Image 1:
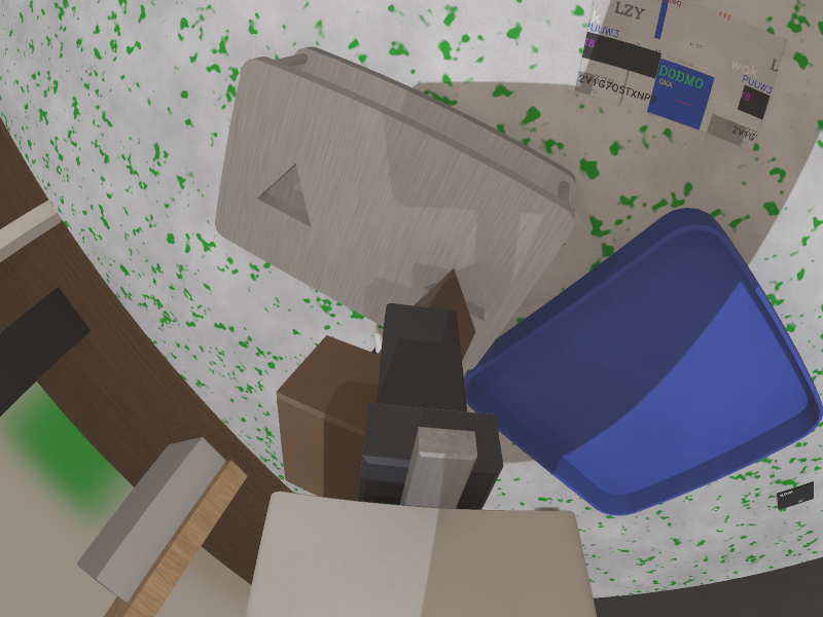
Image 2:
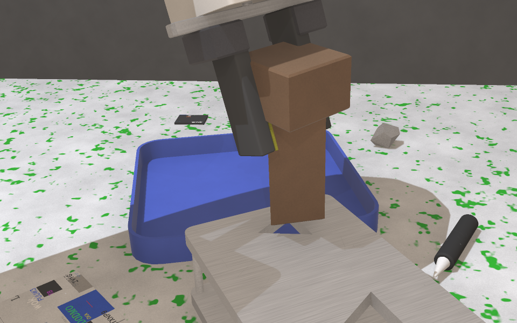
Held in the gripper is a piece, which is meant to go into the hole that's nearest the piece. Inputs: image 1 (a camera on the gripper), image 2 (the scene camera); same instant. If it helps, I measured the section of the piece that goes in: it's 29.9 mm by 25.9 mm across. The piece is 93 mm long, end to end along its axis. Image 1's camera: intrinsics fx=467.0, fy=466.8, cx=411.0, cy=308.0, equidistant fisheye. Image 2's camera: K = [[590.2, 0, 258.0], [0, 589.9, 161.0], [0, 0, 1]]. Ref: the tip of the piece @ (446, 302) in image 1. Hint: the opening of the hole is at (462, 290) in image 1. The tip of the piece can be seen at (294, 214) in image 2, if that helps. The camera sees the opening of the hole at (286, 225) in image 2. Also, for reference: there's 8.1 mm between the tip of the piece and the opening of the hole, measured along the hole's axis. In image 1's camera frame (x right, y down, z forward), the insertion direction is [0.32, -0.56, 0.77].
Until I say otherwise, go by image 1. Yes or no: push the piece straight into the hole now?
No. Tilt the piece's rear end 3° to the right and 2° further from the camera, pivoting on its tip. Twist it 15° clockwise, as seen from its rear end. Shift the piece 4 mm to the right and 3 mm nearer to the camera. Then push it straight in.

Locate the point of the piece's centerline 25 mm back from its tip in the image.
(426, 336)

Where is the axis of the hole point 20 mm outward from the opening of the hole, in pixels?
(450, 317)

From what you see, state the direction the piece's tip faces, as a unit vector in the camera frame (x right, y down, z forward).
[0.36, -0.50, 0.79]

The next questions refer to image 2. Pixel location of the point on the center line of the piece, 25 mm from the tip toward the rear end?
(294, 175)

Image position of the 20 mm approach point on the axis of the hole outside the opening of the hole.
(285, 194)

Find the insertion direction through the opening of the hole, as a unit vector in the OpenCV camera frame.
[0.03, 0.91, 0.42]

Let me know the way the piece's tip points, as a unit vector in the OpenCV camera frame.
[0.04, 0.88, 0.48]

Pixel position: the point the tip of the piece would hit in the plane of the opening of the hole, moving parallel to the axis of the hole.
(294, 226)

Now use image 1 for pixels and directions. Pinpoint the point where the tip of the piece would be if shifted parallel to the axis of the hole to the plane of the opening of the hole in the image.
(451, 292)
